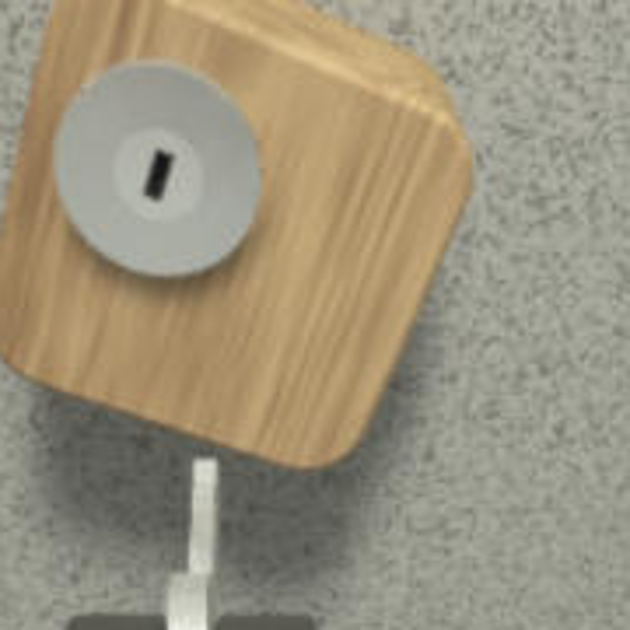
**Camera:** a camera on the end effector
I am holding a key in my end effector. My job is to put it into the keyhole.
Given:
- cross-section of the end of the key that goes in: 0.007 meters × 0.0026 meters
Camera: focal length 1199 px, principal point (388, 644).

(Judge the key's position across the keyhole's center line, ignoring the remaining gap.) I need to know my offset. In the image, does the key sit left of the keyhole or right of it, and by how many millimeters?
Right of it, 15 mm
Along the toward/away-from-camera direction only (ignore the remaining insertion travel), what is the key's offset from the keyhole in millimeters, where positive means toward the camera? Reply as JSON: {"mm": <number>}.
{"mm": -21}
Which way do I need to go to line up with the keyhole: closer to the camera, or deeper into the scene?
Closer to the camera.
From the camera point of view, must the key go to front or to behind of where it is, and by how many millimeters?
To front, 21 mm
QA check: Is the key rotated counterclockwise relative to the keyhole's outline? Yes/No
Yes
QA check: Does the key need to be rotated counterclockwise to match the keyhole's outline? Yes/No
No
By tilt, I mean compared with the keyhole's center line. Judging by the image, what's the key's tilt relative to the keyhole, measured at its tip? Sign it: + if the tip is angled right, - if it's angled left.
-3°
